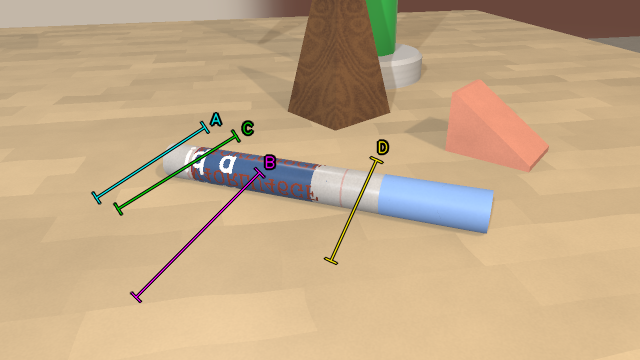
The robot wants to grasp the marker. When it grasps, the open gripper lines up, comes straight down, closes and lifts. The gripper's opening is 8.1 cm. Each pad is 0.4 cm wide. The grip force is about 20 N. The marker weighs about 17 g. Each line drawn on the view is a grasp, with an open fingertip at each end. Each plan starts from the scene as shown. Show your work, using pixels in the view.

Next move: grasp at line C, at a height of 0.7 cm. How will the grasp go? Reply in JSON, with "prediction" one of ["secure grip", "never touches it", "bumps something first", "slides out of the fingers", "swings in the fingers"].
Open fingertips: [118, 208] and [235, 135]
Way in: clear.
The fingers overlap it by 0.9 cm from their tips.
Width at the pads: 1.5 cm
Once gripped, the pads press on it about 5° from head-on.
Weight: about 17 g
Center of mass: [313, 182], 6.2 cm horizontally from the middle of where it's gripped
The pads can hold that.
Answer: {"prediction": "secure grip"}

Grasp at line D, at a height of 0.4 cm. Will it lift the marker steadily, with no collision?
Open fingertips: [330, 260] and [376, 160]
Way in: clear.
The fingers overlap it by 1.2 cm from their tips.
Width at the pads: 1.5 cm
Once gripped, the pads press on it about 5° from head-on.
Weight: about 17 g
Center of mass: [313, 182], 2.0 cm horizontally from the middle of where it's gripped
The pads can hold that.
Answer: Yes
